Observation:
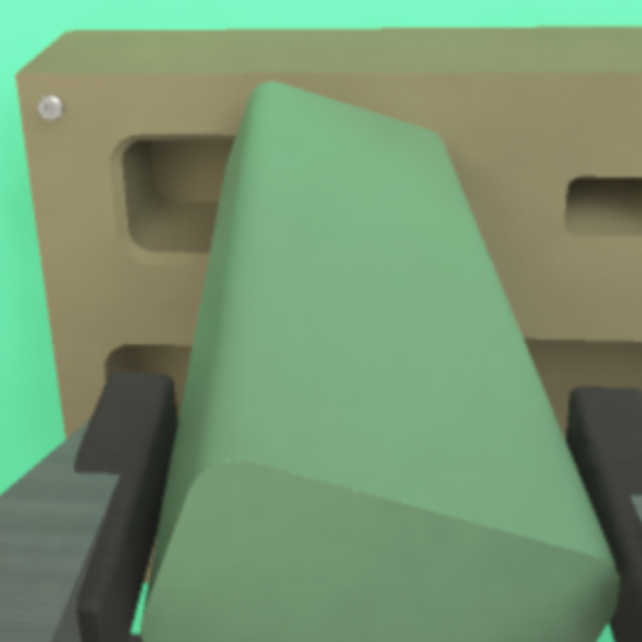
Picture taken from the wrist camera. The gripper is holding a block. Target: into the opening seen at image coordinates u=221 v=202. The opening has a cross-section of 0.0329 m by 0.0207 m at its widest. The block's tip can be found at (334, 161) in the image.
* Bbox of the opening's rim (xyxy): [116, 143, 323, 260]
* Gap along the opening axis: 1 mm
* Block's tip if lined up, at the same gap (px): (219, 206)
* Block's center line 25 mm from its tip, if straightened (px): (327, 243)
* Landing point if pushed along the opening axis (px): (334, 157)
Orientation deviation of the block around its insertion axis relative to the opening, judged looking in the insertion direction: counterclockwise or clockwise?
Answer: clockwise
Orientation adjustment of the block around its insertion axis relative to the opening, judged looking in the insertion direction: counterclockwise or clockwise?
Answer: counterclockwise
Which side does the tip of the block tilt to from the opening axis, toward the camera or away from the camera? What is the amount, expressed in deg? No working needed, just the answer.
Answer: Away, 1.2 degrees
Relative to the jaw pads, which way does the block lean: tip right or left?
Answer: Left
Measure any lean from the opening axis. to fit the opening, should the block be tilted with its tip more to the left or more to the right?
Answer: right
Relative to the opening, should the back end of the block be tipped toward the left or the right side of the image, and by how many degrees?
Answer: Toward the left side, 4.1 degrees
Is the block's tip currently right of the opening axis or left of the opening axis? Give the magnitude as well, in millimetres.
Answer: Right, 16 mm
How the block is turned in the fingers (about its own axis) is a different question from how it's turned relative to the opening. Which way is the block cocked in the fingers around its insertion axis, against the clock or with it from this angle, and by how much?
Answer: With the clock, 20.1°
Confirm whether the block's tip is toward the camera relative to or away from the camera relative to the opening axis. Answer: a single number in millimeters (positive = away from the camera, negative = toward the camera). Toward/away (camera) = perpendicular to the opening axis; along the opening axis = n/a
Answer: -12
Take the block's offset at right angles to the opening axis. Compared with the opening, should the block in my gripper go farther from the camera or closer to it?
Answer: It should go farther from the camera.
